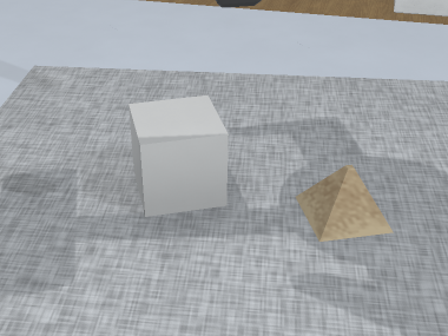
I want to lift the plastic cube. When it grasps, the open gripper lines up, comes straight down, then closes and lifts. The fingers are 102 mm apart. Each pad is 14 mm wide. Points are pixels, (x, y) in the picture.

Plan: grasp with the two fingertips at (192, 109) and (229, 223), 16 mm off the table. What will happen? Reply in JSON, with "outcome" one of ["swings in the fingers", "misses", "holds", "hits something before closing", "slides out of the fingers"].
{"outcome": "holds"}
